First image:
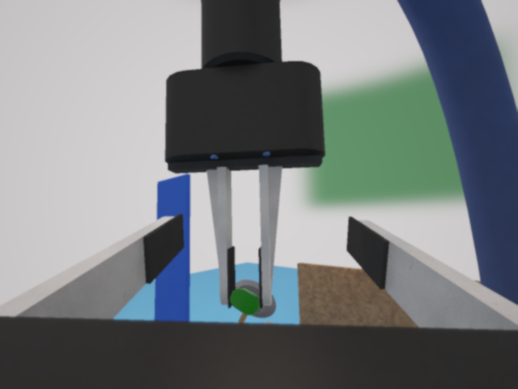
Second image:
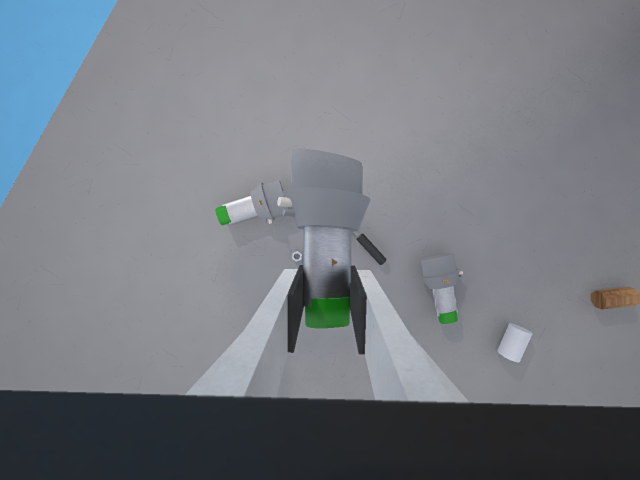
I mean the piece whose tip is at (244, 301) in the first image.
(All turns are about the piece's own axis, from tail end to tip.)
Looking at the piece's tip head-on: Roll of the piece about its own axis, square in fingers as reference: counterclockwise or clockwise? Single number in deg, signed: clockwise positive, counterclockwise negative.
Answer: 29
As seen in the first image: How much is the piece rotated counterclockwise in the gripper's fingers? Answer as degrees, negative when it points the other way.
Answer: -29
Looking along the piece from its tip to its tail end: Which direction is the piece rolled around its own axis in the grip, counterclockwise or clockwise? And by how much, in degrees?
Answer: 29° clockwise
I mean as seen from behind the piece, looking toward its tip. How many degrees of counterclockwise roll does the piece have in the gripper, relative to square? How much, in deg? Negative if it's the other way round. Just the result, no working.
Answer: 29
